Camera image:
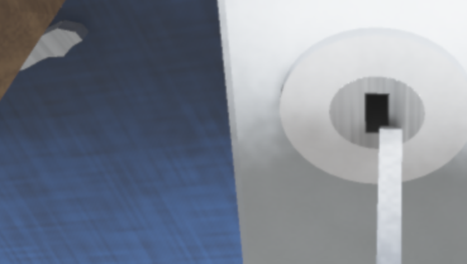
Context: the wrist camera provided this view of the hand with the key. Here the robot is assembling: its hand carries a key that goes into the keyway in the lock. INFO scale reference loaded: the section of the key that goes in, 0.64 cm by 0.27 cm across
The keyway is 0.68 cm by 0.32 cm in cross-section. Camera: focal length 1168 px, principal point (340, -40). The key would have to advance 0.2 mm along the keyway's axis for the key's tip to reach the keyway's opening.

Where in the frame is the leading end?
(390, 132)
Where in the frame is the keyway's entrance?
(377, 113)
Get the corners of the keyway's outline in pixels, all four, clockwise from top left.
(364, 92), (389, 93), (389, 133), (364, 132)
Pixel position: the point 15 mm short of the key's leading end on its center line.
(389, 216)
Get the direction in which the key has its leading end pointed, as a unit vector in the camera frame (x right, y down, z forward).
[0.04, -0.56, 0.83]
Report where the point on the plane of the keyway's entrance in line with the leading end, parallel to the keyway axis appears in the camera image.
(390, 131)
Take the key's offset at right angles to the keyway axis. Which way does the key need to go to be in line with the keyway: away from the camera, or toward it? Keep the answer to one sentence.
It needs to go toward the camera.
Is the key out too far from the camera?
Yes
